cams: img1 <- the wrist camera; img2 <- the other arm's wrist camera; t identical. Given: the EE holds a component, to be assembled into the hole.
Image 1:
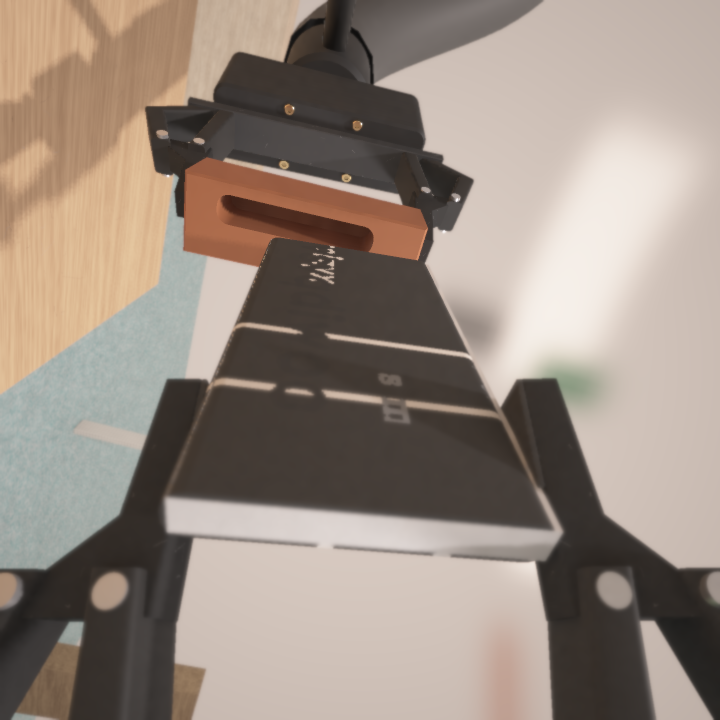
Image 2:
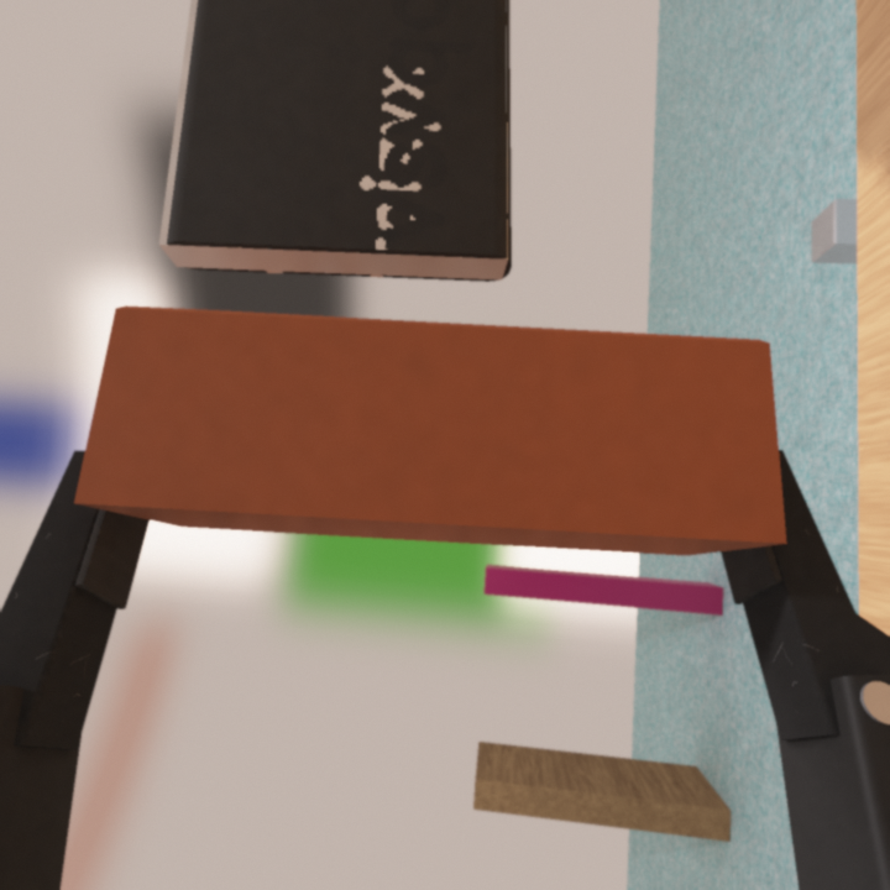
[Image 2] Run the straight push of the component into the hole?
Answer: No. Tilt the component's tail end 3° right, pivoting on its leading end. Turn it 3° clockwise, as seen from its tail end. Move the component 20.6 mm right and 5.5 mm to the near side. Then guide it straight in.

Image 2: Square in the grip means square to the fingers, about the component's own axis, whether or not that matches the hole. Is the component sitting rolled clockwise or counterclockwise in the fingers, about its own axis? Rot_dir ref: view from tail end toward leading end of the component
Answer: clockwise
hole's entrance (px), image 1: x=296, y=225
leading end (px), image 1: x=348, y=261
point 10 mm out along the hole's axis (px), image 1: x=293, y=233
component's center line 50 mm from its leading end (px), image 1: x=353, y=324
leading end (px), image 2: x=342, y=263
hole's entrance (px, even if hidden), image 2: x=464, y=350
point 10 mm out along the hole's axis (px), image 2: x=467, y=292
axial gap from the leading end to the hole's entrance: 15.8 mm
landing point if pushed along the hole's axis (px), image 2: x=332, y=351
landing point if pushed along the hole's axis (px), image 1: x=349, y=246

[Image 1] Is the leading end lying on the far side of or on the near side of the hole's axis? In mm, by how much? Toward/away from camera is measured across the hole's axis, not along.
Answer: far side, 2.4 mm

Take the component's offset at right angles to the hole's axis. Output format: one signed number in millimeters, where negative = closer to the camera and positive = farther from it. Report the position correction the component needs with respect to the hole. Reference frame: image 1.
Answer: -2.4
